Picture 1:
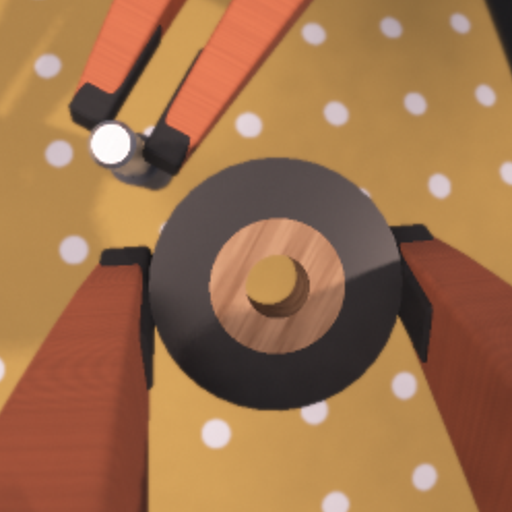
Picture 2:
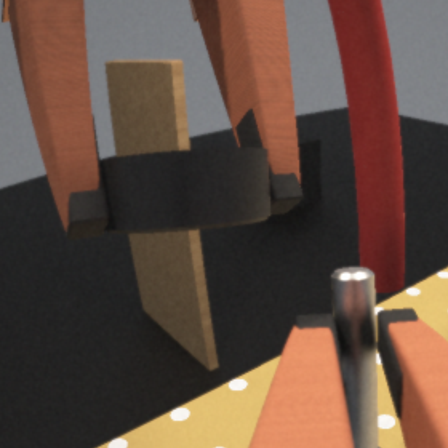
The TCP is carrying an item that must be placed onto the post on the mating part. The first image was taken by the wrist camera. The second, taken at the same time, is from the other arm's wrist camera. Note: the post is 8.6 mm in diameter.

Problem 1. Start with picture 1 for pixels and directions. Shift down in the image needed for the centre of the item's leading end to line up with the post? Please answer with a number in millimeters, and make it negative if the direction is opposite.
-21.7
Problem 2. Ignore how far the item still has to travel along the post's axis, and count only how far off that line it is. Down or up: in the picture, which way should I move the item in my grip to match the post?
up
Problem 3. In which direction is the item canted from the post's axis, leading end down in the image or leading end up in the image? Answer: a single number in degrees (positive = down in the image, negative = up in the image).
1
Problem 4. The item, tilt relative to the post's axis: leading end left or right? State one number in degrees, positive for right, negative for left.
1
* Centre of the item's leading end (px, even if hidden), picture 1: [268, 276]
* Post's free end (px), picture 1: [111, 143]
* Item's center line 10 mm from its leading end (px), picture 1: [274, 283]
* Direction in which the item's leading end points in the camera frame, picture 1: [-0.06, 0.01, 1.00]
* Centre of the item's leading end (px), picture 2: [187, 223]
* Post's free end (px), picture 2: [352, 270]
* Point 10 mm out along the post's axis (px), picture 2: [350, 220]
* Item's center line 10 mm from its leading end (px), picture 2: [184, 175]
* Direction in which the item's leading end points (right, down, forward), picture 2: [0.04, 0.98, 0.21]
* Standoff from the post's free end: 11.0 mm
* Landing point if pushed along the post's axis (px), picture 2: [191, 274]
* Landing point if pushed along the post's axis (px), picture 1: [262, 269]
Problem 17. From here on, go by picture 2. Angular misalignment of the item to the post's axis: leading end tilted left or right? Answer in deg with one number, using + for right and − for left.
-1
